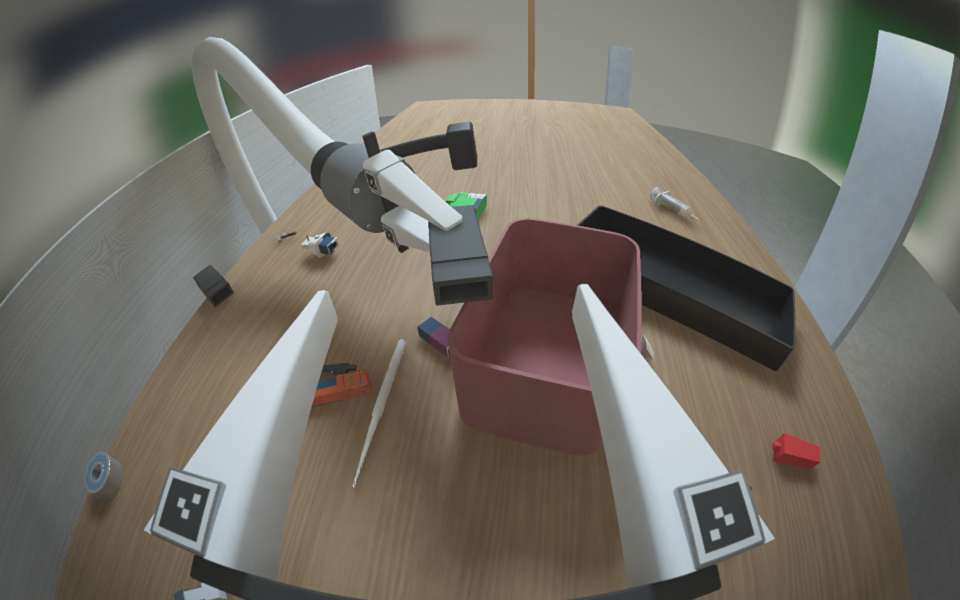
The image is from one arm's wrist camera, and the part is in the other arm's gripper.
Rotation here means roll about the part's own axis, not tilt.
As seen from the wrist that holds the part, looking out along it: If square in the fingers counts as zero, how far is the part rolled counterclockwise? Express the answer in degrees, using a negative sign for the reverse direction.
6
